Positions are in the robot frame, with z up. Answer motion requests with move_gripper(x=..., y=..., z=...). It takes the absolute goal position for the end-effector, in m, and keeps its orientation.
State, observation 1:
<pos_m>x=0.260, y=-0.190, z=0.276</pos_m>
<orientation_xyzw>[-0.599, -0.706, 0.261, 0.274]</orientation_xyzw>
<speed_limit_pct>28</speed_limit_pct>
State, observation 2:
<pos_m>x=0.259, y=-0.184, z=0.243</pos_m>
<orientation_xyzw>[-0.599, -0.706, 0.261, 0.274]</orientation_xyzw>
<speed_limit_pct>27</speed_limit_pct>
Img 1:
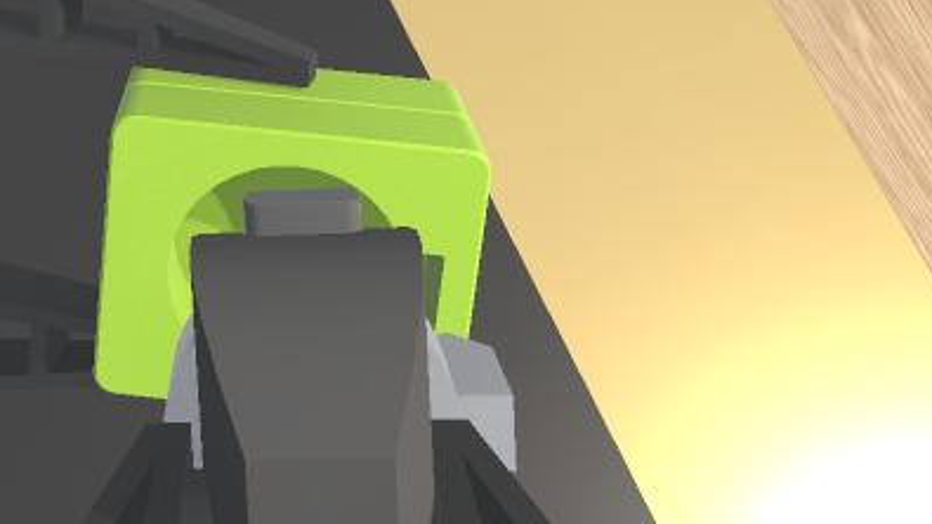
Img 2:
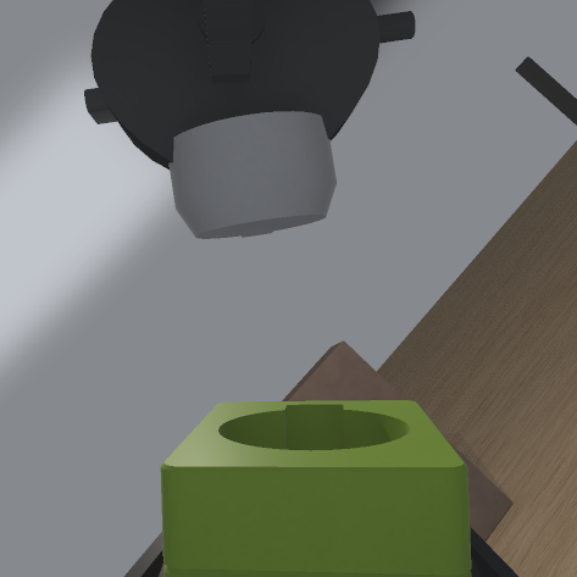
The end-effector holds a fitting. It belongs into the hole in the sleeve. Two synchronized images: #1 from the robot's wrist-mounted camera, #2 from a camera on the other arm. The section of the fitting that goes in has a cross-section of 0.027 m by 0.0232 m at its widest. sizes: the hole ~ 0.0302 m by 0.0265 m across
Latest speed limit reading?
27%
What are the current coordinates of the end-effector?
x=0.259, y=-0.184, z=0.243
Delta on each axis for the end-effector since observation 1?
x=-0.001, y=0.006, z=-0.033
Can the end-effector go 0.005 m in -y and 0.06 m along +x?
move_gripper(x=0.319, y=-0.189, z=0.243)
